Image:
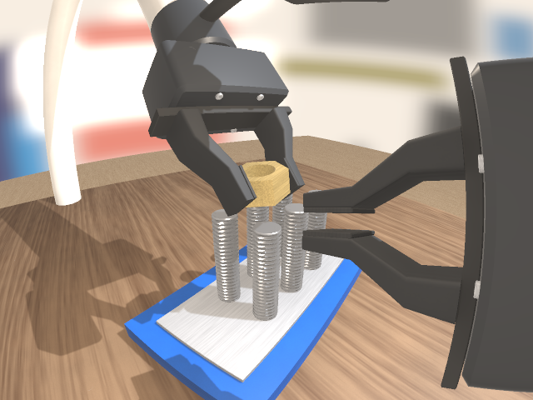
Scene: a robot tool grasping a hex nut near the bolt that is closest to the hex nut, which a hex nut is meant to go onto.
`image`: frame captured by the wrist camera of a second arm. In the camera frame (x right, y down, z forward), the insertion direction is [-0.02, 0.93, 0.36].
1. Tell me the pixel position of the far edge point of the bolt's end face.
(267, 221)

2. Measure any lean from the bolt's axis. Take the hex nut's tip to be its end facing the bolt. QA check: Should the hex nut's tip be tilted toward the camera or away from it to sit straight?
The tip should be tilted 6.8° toward the camera.

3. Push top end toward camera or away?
away

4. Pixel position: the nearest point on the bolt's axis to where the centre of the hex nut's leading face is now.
(267, 197)

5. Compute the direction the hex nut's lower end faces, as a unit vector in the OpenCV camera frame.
[0.10, 0.88, 0.46]

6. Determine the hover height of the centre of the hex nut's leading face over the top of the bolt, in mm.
20.6

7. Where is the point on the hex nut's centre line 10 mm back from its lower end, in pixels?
(259, 180)

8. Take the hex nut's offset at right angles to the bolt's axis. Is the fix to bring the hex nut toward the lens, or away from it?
Toward the lens, 5.1 mm.

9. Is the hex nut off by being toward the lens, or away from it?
Away from the lens, 5.1 mm.

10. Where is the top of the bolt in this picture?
(267, 227)

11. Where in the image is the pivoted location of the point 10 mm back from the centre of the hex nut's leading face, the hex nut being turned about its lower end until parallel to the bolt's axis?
(261, 180)

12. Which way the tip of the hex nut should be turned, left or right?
It should be turned to the left.

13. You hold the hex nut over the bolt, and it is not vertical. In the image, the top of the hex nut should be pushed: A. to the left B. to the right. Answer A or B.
B

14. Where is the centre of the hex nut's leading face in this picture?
(261, 194)
